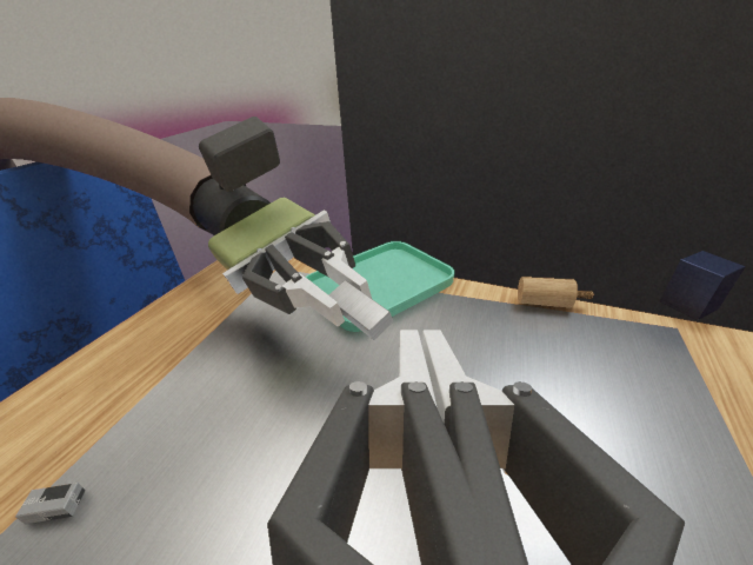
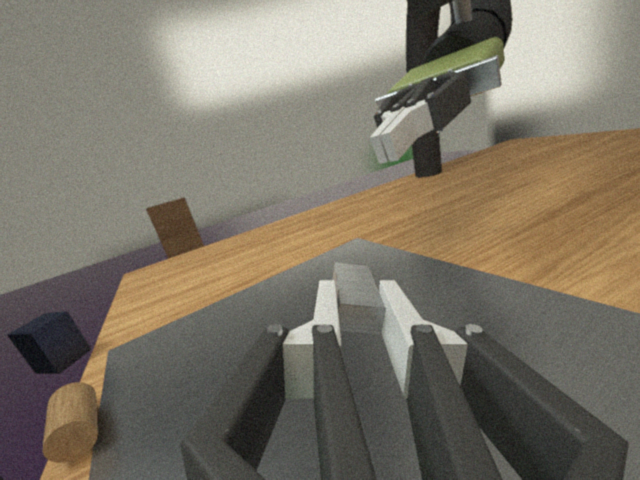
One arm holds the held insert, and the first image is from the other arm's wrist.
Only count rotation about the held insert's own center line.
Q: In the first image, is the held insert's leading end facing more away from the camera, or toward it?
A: toward
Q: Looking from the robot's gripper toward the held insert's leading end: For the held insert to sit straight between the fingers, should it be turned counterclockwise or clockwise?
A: counterclockwise
